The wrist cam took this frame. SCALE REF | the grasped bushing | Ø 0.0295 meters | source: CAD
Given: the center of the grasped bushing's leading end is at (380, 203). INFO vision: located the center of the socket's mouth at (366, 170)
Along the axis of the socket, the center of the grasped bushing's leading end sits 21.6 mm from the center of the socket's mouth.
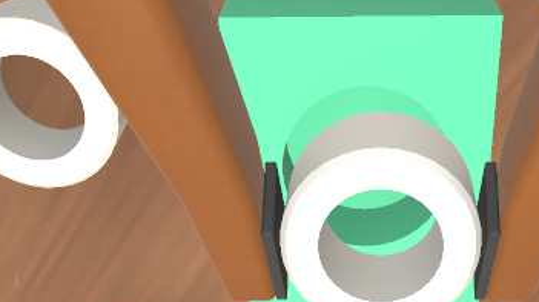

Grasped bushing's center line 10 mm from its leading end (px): (380, 232)
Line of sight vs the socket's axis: 23°
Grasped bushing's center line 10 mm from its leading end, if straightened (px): (383, 233)
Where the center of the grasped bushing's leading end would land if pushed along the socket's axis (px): (375, 150)
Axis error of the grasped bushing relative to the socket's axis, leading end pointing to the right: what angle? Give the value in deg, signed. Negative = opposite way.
+2
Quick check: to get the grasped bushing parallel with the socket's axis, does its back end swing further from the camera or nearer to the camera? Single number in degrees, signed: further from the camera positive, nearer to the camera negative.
+1
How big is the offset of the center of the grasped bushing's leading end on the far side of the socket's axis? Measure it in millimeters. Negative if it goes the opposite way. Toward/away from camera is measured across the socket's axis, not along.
-4
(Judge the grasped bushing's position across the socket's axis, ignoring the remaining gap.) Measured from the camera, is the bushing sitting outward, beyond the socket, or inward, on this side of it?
Inward
